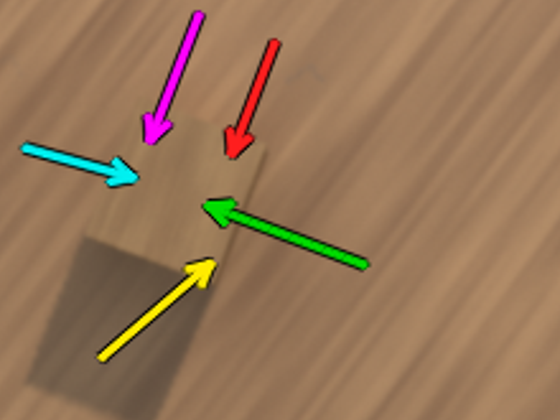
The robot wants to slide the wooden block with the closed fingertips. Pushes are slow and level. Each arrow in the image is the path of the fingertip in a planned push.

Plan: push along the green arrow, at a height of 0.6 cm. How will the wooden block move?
It slides along with almost no turn.
